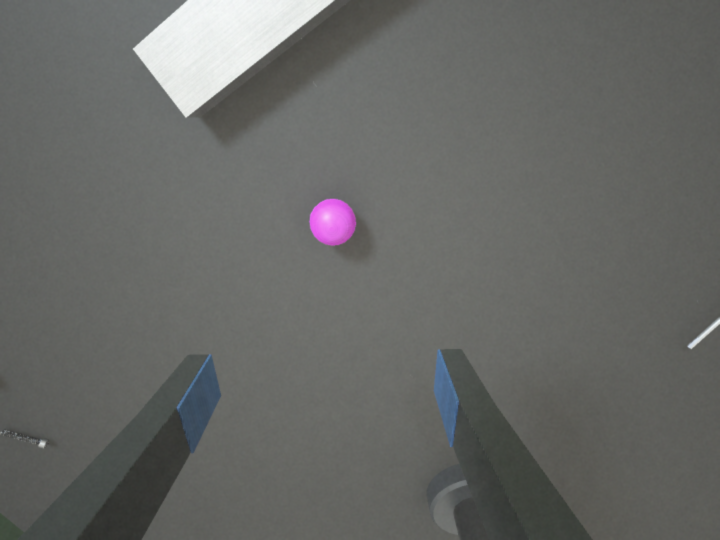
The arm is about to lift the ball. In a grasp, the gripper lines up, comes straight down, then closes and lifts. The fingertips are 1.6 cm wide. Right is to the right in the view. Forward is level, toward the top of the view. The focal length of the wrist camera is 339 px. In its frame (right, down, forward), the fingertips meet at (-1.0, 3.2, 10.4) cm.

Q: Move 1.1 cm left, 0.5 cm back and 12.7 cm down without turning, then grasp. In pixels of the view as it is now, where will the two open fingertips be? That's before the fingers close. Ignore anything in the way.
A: (273, 247) and (375, 245)

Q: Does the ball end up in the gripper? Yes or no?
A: No
